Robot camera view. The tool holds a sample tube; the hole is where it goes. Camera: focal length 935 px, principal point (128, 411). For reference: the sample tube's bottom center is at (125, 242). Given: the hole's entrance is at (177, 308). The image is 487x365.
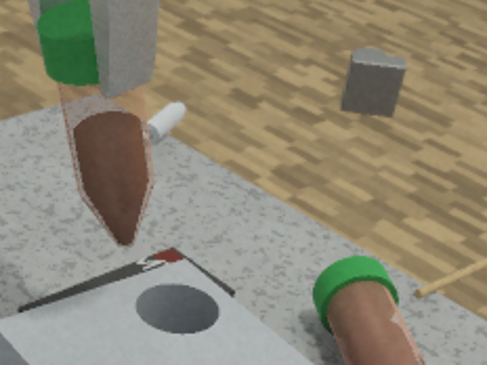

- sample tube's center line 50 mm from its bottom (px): (105, 118)
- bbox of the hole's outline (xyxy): [135, 283, 219, 333]
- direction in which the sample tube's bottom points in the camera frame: [0.13, 0.70, 0.70]
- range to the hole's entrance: 32.5 cm
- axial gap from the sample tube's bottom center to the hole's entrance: 2.6 mm
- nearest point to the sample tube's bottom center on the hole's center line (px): (178, 301)
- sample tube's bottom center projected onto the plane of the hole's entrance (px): (125, 248)
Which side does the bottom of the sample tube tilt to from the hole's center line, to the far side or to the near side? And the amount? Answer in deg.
far side, 3°
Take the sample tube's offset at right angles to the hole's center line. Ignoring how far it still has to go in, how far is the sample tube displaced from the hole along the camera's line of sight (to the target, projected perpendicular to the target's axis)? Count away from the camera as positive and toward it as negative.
+34.0 mm
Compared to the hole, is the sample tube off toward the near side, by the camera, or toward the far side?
Toward the far side, 34.0 mm.
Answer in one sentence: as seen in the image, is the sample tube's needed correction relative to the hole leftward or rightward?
Its needed correction is rightward.
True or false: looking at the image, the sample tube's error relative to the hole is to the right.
False
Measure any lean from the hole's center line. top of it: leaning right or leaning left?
left
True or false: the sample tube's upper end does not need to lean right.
false
